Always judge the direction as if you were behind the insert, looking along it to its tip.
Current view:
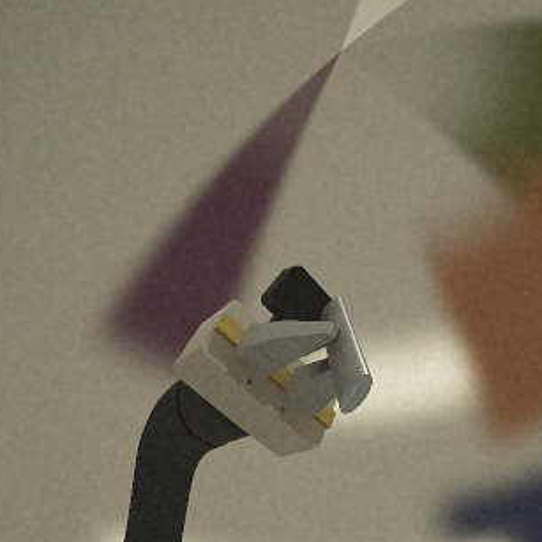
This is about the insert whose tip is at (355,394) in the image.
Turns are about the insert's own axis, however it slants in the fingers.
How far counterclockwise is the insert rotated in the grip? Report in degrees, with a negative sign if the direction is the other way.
-17.7
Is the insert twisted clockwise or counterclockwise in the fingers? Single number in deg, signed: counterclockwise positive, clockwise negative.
-17.7
